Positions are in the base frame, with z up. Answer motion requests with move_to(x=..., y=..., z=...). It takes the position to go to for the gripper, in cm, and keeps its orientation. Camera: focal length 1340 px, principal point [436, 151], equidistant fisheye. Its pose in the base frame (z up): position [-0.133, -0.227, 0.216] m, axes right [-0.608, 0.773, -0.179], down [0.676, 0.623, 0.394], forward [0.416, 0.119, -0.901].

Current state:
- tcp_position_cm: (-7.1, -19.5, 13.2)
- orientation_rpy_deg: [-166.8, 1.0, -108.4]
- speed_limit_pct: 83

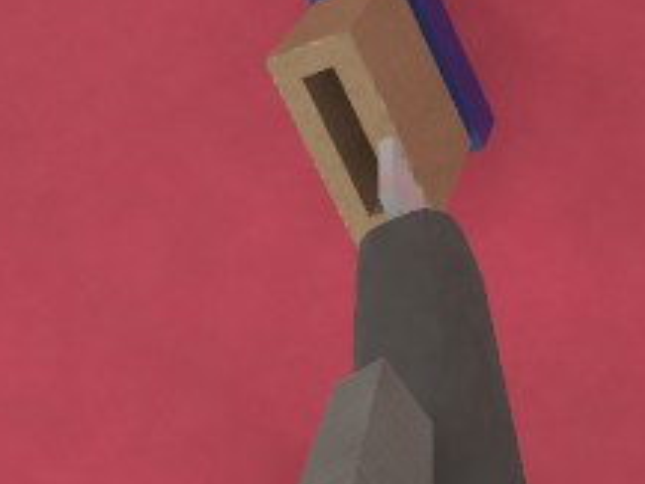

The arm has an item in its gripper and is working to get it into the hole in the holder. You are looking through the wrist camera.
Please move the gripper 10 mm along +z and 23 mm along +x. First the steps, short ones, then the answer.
Now at (-7.1, -19.5, 13.2)
Move by (2.3, 0.0, 1.0)
x: -7.1 + 2.3 = -4.8
y: -19.5 + 0.0 = -19.5
z: 13.2 + 1.0 = 14.2
=> move_to(x=-4.8, y=-19.5, z=14.2)
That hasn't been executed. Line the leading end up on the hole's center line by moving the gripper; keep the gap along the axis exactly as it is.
move_to(x=-6.9, y=-20.5, z=13.2)
